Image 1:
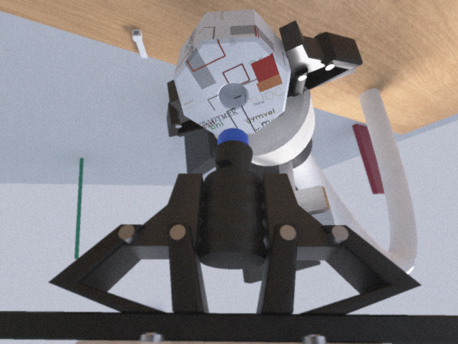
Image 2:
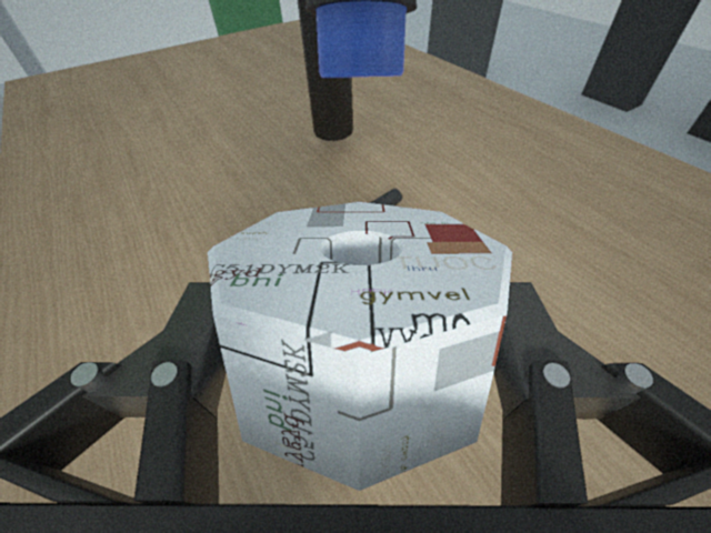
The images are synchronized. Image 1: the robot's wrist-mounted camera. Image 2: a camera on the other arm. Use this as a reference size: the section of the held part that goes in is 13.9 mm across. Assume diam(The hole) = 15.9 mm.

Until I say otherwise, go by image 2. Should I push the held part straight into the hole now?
Yes. It's lined up and straight, so guide it straight in.
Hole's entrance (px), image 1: (233,96)
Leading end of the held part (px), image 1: (233,138)
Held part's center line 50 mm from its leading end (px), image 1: (232,249)
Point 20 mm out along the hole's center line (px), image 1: (233,122)
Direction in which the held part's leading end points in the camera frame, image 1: [0.02, -0.81, 0.58]
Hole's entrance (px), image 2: (361,246)
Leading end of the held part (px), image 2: (361,76)
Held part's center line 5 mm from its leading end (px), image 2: (361,41)
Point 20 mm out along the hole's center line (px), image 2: (361,145)
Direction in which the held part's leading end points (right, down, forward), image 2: [0.01, 0.89, 0.46]
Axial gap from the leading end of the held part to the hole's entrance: 31 mm
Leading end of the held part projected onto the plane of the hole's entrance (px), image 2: (361,245)
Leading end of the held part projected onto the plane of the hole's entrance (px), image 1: (233,96)
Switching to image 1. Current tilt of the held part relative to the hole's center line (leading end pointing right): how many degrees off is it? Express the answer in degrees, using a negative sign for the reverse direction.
0
